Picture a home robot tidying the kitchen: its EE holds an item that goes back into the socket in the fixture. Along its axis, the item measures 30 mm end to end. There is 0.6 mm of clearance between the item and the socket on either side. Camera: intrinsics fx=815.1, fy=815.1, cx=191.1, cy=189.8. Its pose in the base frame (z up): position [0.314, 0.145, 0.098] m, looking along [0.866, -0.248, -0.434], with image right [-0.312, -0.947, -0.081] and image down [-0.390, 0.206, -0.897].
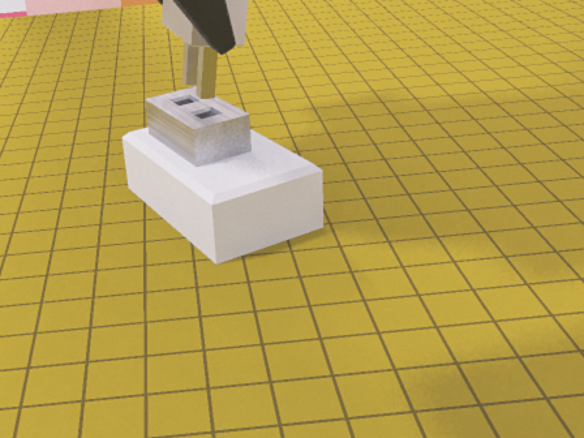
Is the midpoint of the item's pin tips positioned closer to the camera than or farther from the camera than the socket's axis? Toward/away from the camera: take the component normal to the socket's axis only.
Closer
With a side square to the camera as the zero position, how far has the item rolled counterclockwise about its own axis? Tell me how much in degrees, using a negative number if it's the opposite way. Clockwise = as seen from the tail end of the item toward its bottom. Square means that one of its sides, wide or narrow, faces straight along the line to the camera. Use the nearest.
19
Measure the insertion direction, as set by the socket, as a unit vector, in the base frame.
[0.00, 0.00, -1.00]
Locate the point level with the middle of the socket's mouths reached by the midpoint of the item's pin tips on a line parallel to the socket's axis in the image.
(199, 110)
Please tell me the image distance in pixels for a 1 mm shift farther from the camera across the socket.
1.3
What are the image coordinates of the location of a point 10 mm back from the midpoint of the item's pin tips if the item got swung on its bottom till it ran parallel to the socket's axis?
(194, 50)
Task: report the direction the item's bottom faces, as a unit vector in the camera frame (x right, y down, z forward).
[-0.06, 0.92, 0.38]
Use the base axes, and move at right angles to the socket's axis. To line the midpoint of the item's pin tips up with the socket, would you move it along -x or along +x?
+x
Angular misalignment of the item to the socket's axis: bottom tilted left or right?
Left
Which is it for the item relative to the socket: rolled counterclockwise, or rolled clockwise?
Clockwise
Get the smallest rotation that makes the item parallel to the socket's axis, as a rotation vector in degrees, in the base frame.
[-9, 0, 0]
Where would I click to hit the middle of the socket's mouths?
(195, 106)
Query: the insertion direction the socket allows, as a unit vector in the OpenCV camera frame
[0.08, 0.90, 0.43]
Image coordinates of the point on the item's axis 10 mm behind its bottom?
(200, 50)
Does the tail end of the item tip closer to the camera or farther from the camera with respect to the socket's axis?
Farther
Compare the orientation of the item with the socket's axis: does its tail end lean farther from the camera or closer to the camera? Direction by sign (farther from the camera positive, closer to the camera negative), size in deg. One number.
3
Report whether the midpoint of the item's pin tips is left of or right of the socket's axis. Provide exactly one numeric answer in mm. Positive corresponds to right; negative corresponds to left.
1.0
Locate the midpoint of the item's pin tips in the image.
(197, 89)
